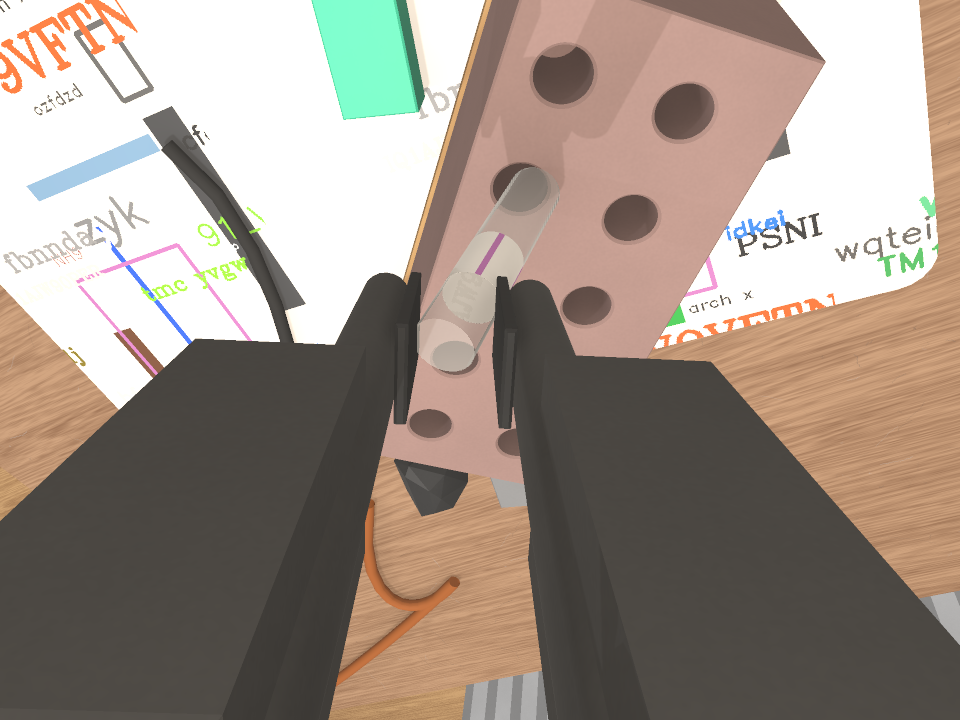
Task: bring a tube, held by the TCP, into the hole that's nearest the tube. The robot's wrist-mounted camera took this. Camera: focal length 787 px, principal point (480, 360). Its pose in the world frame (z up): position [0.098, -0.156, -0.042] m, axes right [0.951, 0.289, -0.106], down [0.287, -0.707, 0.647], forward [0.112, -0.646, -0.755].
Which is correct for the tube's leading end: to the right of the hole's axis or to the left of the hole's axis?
Right
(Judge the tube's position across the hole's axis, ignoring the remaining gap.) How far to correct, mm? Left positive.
4 mm
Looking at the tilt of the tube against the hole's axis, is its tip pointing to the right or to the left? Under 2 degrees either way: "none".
Right
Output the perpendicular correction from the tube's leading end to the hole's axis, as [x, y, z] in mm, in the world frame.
[-3.0, -2.2, 0.3]
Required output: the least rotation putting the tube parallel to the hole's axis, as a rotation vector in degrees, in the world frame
[-4, 18, 0]
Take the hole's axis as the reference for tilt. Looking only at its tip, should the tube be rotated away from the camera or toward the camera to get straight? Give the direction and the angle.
Toward the camera, 3°
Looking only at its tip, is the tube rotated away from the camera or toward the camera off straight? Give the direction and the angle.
Away from the camera, 3°
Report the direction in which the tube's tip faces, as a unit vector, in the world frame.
[0.21, 0.07, -0.97]
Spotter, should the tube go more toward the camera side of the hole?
No
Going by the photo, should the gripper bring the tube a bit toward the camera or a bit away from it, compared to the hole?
A bit away from the camera, 1 mm.
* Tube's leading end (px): (536, 189)
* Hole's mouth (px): (520, 189)
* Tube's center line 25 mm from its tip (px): (502, 245)
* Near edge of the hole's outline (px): (518, 164)
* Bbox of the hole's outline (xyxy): [492, 164, 547, 213]
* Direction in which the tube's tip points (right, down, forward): [0.33, -0.62, 0.71]
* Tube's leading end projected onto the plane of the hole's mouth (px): (535, 185)
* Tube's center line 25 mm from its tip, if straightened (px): (541, 251)
